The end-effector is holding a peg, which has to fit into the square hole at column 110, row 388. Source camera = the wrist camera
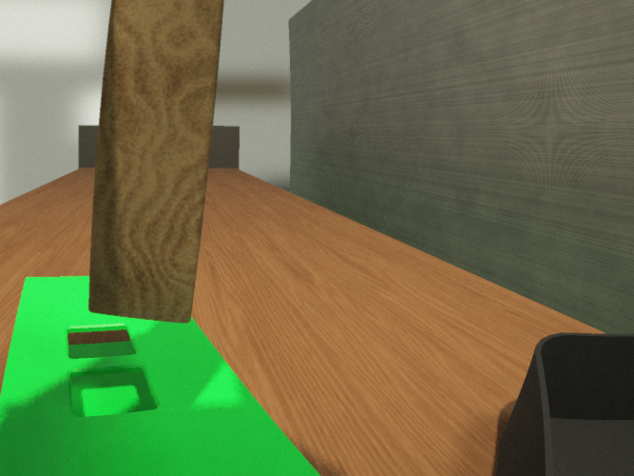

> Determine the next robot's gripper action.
Tilt the peg's top 5 deg to the left and 4 deg away from the viewer, pivoting on its bottom. Roll it 16 deg anticlockwise, as seen from its top. Shift the peg 10.1 mm to the left and 8.9 mm away from the viewer. Then guide it straight in.
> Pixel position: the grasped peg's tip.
[142, 296]
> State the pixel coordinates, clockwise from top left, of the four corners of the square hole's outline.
[69, 370], [141, 364], [158, 407], [73, 415]
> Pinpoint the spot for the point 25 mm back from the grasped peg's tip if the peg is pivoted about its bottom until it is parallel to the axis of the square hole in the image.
[142, 201]
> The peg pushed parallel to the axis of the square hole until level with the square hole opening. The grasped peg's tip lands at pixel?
[145, 405]
